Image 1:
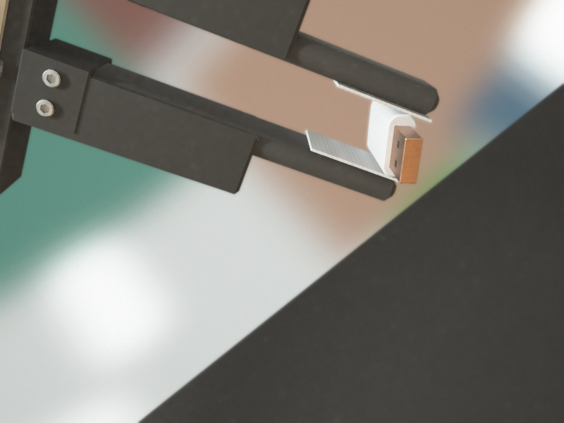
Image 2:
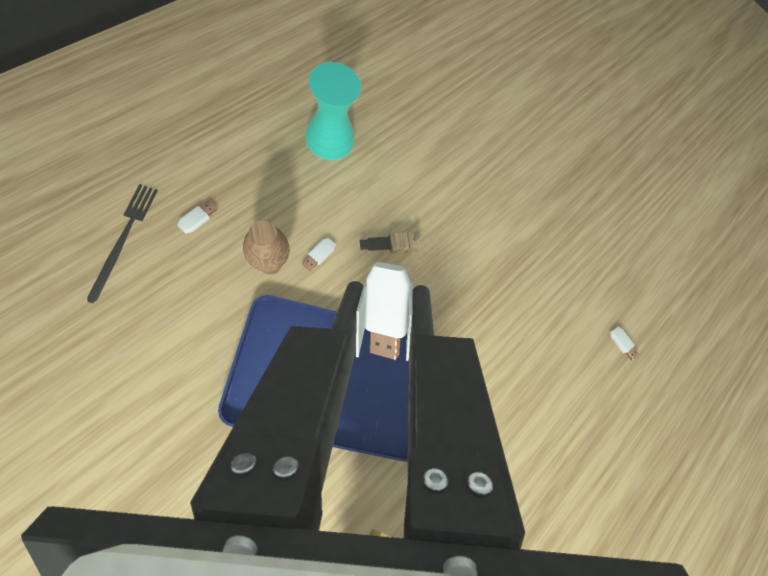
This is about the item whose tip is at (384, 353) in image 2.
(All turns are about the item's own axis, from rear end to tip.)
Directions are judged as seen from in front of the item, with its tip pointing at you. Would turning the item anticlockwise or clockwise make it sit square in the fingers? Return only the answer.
clockwise
